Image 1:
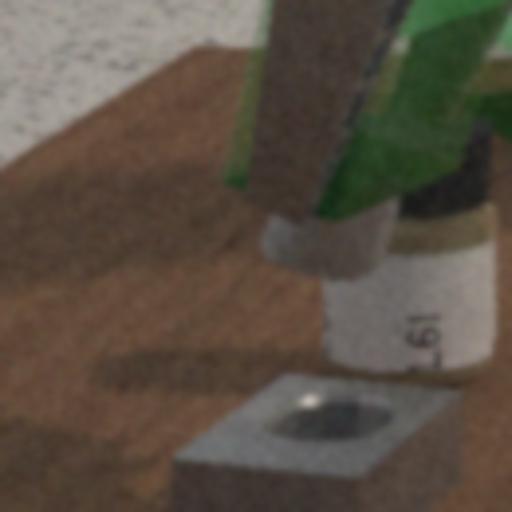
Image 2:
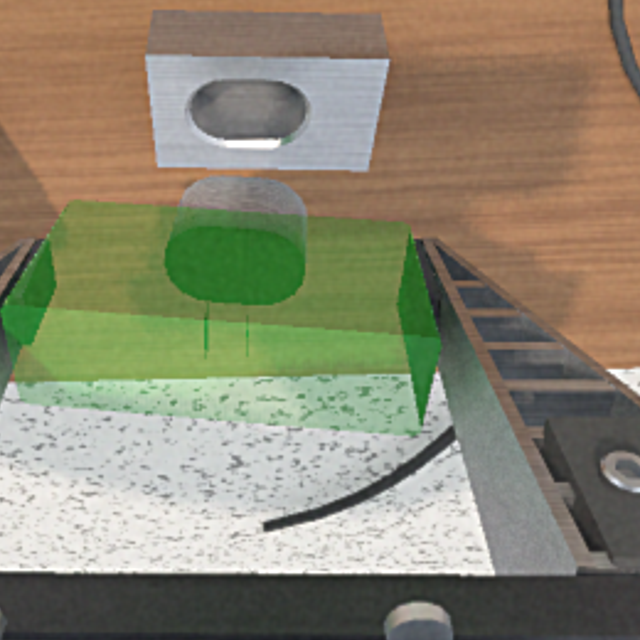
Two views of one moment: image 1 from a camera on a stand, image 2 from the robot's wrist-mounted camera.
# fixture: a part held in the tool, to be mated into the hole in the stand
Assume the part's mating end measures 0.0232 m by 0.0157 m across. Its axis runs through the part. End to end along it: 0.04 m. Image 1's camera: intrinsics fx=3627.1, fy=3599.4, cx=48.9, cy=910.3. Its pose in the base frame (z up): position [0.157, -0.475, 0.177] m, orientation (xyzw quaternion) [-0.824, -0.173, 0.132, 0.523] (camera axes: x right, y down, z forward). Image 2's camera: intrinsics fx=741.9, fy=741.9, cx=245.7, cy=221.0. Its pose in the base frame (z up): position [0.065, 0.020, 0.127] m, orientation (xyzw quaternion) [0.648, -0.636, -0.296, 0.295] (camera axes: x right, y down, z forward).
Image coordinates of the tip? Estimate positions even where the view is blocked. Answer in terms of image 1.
(320, 259)
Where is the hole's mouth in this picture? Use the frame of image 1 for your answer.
(332, 417)
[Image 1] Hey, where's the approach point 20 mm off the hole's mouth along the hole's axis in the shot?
(331, 288)
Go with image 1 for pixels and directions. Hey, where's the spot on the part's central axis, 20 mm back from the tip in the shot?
(356, 130)
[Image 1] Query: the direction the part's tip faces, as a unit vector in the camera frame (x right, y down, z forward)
[-0.23, 0.87, 0.44]
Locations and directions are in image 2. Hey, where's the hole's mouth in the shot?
(248, 114)
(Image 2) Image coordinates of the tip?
(243, 212)
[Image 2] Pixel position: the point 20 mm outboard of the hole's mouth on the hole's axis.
(247, 187)
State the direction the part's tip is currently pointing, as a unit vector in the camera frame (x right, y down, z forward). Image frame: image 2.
[0.09, -0.57, 0.82]
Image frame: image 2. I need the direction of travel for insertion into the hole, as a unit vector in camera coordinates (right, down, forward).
[0.01, -0.76, 0.65]
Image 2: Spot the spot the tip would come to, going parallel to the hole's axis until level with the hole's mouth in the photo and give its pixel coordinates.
(244, 122)
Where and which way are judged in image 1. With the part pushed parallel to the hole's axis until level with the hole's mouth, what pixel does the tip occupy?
(321, 415)
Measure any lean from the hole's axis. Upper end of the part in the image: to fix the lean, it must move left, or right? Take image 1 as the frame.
left
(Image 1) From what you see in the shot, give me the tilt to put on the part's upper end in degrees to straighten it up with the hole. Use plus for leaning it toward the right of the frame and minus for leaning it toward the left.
-15.4°
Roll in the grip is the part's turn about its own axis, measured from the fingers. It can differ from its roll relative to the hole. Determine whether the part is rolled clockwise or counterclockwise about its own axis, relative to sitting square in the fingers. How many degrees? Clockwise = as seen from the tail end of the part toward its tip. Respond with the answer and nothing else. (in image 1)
clockwise, 2.0°
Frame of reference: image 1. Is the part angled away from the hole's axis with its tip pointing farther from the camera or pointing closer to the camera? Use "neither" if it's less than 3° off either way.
neither
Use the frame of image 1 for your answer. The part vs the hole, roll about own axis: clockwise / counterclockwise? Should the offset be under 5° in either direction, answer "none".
none
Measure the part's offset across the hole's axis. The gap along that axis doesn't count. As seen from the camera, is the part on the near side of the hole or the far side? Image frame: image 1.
far
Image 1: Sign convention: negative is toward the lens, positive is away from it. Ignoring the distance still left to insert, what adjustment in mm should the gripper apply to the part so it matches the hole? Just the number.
-1.4
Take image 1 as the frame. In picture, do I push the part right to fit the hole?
Yes
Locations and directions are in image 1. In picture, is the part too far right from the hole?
No
